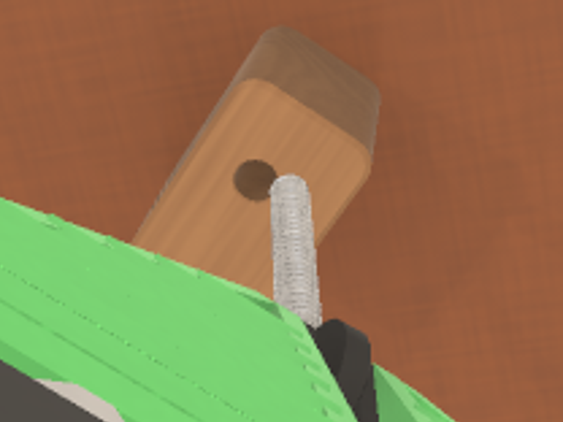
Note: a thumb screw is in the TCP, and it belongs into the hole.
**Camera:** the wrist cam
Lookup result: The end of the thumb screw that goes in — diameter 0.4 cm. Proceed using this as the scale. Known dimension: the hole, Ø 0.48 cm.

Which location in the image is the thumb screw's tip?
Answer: (289, 190)
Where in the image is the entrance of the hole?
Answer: (255, 181)
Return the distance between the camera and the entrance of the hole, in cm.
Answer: 12.6 cm
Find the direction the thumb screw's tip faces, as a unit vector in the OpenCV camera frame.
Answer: [-0.04, -0.45, 0.89]
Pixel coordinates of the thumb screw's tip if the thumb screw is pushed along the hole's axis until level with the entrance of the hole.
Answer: (298, 161)
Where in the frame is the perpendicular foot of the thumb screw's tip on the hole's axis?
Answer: (243, 211)
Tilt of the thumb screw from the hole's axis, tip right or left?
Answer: left
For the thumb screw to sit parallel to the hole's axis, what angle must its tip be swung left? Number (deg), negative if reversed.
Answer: -9.4
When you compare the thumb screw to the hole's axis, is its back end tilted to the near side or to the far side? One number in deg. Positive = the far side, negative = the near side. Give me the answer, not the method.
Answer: 2.2
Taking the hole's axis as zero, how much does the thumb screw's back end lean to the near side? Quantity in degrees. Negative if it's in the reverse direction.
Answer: -2.2
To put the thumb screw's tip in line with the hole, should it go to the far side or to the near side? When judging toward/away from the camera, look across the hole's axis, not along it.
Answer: far side
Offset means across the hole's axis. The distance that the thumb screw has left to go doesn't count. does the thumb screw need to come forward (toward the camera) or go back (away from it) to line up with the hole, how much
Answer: back, 3.9 mm
